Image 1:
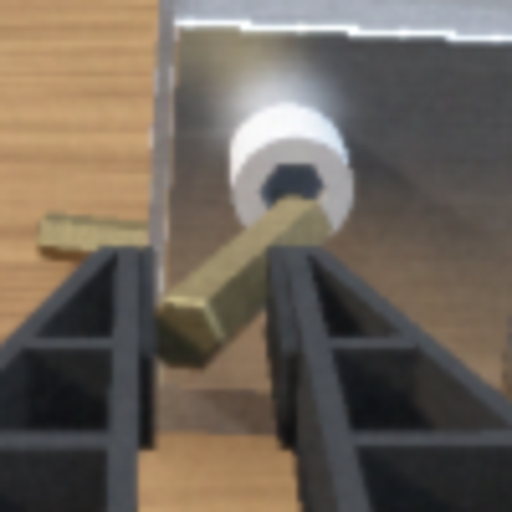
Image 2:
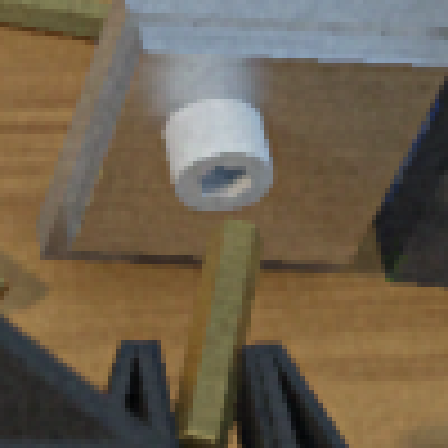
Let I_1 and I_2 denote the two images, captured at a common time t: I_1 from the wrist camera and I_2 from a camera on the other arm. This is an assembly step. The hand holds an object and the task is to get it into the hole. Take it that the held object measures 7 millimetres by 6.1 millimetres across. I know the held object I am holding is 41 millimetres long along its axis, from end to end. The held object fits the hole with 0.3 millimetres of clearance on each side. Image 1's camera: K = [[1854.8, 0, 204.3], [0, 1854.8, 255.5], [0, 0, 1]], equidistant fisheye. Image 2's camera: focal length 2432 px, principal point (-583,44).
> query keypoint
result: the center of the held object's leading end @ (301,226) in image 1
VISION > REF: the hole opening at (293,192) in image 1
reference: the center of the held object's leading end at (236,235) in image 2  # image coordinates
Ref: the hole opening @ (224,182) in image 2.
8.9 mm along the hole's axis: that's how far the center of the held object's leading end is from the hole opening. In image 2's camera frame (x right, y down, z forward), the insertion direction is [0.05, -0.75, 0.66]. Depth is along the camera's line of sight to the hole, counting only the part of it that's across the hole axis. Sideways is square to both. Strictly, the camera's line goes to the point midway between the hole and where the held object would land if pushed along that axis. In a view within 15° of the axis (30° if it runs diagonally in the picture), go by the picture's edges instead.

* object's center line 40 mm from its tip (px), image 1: (185,332)
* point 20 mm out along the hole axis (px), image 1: (308,272)
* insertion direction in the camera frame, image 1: [-0.03, -0.41, 0.91]
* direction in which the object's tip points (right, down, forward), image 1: [0.28, -0.23, 0.93]
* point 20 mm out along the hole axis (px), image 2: (250,303)
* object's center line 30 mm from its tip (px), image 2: (208,390)
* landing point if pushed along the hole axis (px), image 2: (225,182)
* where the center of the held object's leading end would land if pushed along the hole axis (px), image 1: (294,192)
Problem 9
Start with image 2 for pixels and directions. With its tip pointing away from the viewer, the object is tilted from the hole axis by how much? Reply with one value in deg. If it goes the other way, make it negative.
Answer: 16
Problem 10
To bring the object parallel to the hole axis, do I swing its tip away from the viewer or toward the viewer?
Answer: toward
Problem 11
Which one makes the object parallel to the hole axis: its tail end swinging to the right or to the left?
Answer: right
